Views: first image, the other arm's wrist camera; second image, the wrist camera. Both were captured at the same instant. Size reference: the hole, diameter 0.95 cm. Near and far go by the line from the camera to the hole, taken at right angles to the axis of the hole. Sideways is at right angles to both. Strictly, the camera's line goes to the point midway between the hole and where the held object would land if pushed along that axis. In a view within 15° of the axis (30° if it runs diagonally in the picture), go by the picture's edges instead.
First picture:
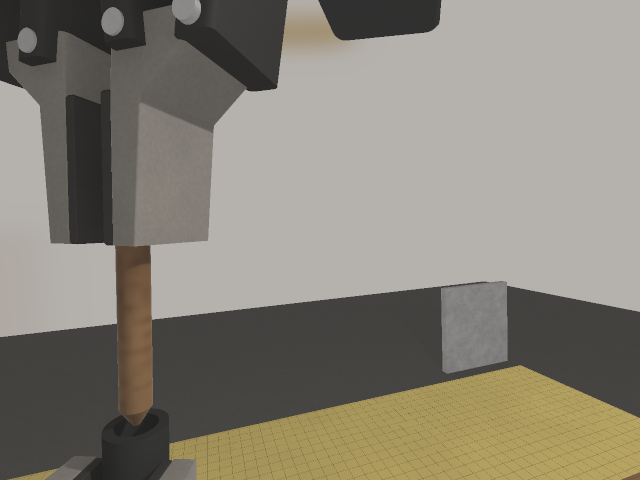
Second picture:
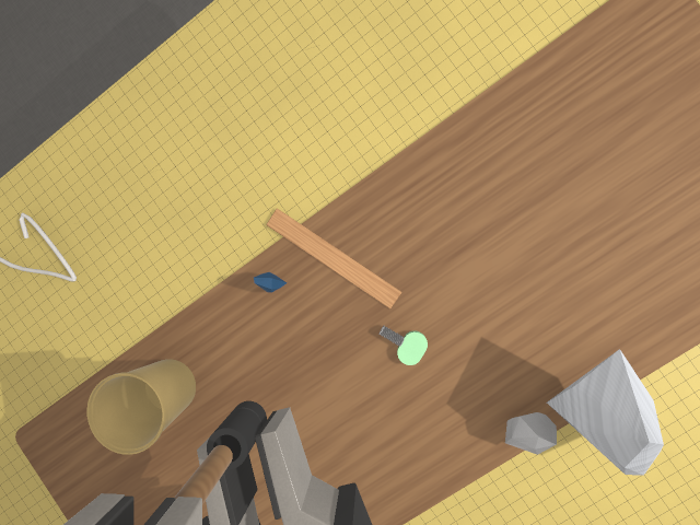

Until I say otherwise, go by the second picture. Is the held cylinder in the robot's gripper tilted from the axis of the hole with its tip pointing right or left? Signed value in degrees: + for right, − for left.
0
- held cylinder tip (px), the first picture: (136, 423)
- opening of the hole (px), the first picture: (136, 424)
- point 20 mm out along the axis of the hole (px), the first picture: (135, 340)
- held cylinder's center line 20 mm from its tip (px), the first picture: (135, 340)
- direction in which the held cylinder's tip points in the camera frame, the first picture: [-0.01, 1.00, 0.05]
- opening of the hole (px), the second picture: (227, 448)
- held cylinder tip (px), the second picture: (226, 449)
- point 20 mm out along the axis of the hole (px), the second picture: (199, 486)
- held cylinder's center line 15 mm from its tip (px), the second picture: (207, 475)
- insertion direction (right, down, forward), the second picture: [0.05, -0.02, 1.00]
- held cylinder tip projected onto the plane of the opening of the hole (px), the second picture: (227, 448)
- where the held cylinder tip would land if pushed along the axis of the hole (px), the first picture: (136, 424)
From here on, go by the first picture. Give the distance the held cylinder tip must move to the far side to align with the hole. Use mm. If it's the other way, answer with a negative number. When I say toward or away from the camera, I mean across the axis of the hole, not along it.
0
